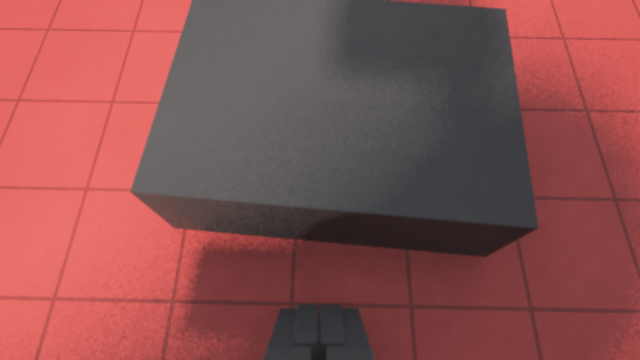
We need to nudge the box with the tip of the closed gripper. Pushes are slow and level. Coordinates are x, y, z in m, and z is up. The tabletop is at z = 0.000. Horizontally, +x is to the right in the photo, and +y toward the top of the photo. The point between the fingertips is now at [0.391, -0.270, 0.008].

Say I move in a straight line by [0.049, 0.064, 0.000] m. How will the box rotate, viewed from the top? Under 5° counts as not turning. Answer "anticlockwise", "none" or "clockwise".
anticlockwise
